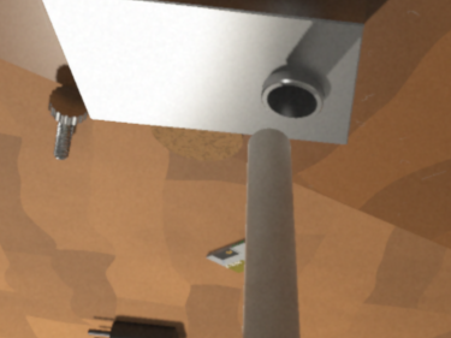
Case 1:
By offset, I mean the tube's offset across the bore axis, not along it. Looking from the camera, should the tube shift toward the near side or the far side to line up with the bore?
Near side
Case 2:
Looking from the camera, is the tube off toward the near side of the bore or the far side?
Far side
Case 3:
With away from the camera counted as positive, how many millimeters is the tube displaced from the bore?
4.9 mm
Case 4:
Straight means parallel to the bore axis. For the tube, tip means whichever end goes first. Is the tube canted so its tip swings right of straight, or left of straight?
Left
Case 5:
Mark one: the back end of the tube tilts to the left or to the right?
right
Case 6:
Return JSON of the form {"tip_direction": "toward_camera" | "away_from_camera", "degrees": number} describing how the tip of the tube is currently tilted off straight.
{"tip_direction": "away_from_camera", "degrees": 21}
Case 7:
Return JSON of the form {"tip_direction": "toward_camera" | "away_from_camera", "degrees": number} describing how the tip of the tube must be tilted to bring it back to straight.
{"tip_direction": "toward_camera", "degrees": 21}
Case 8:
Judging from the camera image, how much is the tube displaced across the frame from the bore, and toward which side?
4.3 mm toward the left
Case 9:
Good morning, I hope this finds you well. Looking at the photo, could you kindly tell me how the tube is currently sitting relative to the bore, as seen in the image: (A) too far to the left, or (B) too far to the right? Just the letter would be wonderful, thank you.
A
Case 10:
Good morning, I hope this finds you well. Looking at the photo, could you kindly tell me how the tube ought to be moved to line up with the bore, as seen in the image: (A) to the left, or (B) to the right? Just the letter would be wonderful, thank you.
B
